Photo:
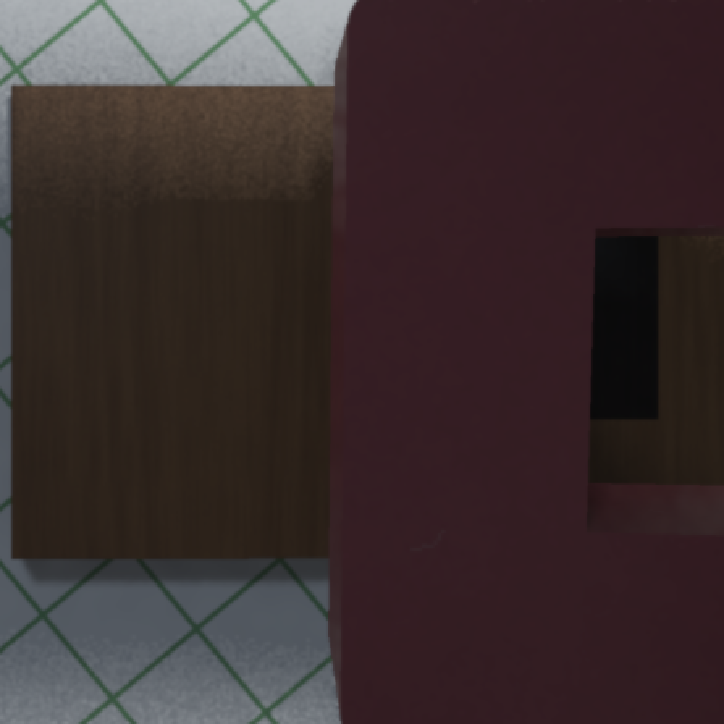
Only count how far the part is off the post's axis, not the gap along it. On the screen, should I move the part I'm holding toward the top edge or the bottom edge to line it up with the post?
top
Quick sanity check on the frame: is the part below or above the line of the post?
Below
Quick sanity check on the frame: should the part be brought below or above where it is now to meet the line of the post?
Above
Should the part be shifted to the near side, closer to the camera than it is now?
No
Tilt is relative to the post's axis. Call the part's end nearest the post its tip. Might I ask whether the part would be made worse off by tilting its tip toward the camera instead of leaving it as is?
No
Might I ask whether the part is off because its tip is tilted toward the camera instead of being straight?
No
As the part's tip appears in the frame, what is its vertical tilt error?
Tip tilted up
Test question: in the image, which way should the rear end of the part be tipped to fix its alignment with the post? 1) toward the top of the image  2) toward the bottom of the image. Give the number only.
1
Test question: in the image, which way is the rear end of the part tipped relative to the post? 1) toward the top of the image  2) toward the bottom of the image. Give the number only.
2
